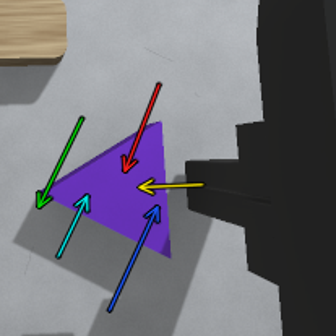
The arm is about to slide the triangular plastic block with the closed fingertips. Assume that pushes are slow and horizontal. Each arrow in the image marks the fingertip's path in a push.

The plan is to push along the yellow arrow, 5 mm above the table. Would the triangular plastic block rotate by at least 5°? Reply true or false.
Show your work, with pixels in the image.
The push goes from [202, 184] to [139, 187].
In the image, it goes mostly left.
The center of mass is at [119, 189].
The push's line passes through the center of mass.
Pushing left, through the center of mass, slides it with almost no turn.
Answer: false
